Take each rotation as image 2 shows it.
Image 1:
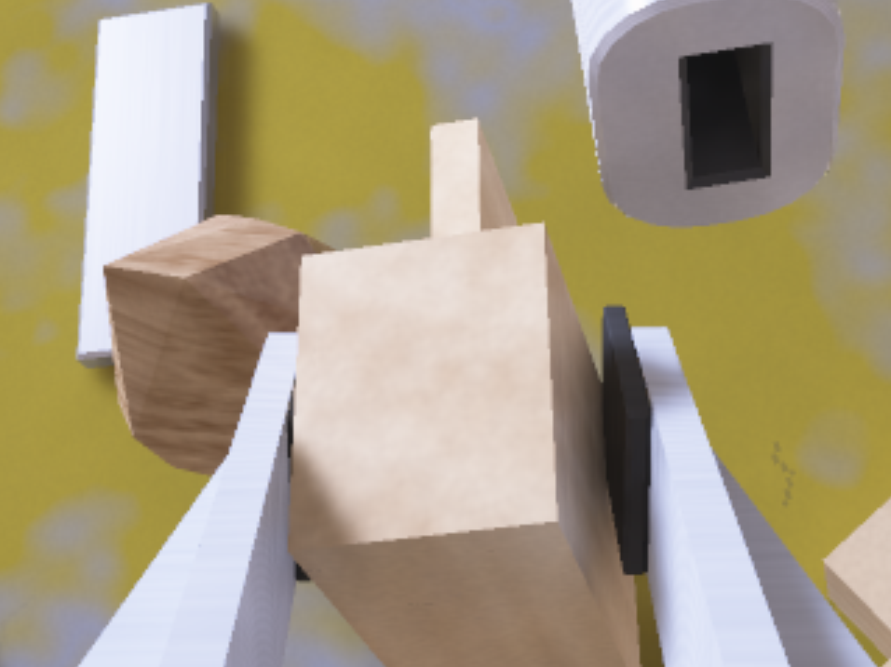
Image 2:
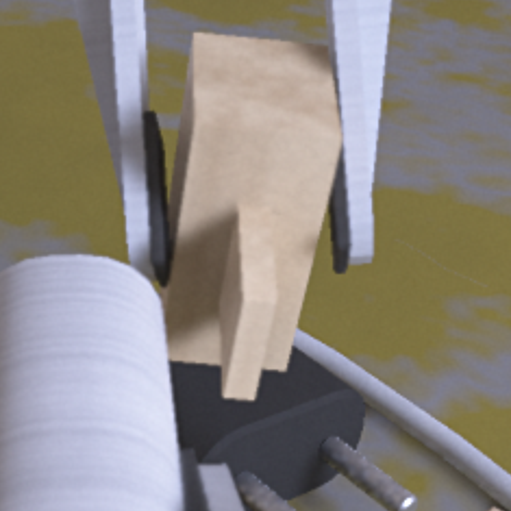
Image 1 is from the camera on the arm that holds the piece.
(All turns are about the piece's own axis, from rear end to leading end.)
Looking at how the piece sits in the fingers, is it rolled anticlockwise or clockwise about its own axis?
Clockwise
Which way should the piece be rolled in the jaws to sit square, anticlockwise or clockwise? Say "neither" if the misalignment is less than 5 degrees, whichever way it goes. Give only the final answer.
Anticlockwise
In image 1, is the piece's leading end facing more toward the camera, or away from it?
Away
